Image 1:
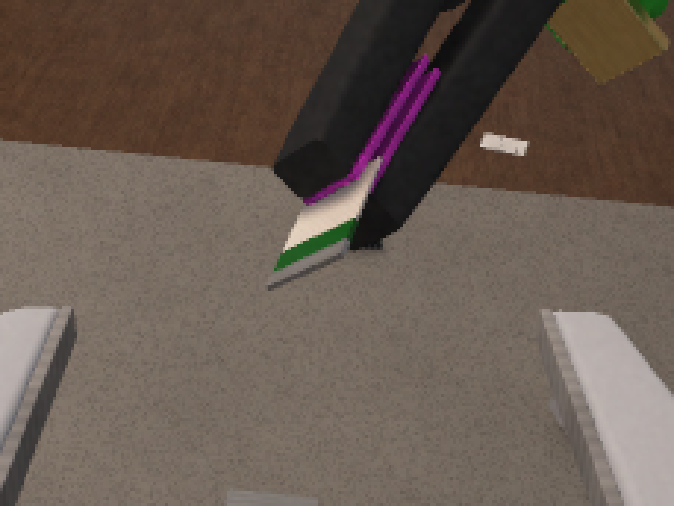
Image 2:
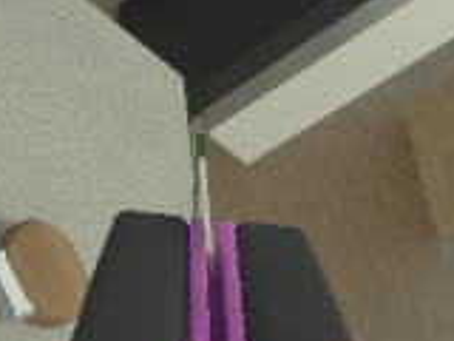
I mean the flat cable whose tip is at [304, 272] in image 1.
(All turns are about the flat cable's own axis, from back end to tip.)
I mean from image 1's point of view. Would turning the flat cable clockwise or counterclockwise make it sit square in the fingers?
Counterclockwise
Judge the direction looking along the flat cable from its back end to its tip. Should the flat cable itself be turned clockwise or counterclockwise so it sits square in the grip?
Clockwise
